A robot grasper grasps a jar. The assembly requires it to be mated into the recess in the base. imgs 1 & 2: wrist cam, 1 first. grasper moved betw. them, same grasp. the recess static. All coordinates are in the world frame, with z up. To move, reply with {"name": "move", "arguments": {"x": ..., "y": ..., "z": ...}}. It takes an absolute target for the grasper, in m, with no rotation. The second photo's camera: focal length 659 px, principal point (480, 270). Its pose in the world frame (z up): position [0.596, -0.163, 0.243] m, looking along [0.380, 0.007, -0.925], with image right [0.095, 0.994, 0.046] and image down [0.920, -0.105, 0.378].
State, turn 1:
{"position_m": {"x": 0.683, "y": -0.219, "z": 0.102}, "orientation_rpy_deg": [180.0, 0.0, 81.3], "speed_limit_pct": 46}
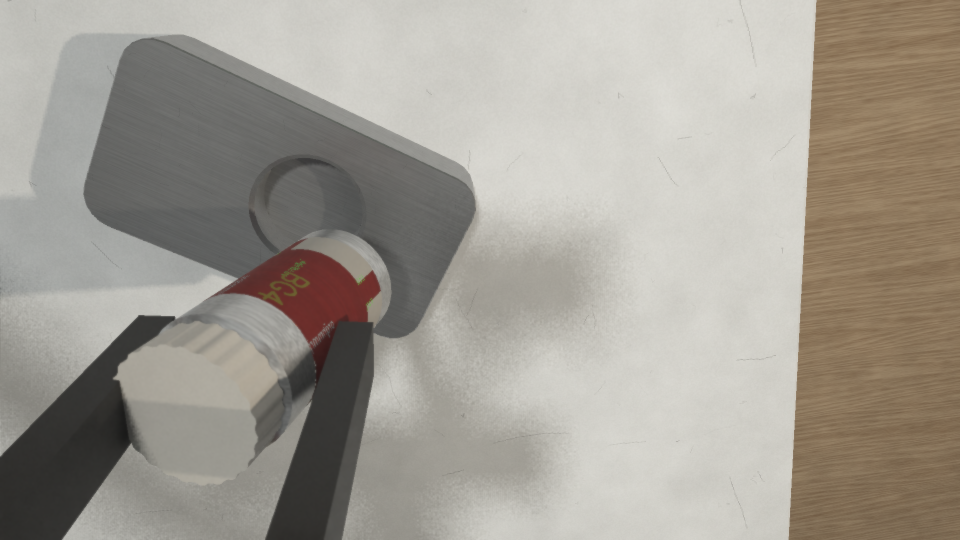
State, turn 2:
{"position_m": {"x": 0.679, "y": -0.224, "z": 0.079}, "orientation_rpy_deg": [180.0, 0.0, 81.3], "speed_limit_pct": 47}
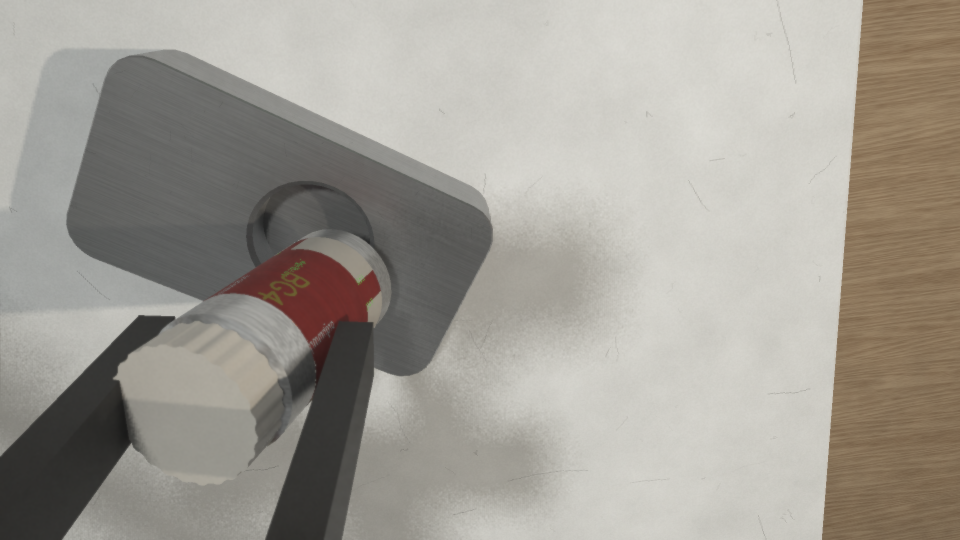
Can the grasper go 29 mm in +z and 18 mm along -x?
{"name": "move", "arguments": {"x": 0.661, "y": -0.224, "z": 0.108}}
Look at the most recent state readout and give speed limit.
47%
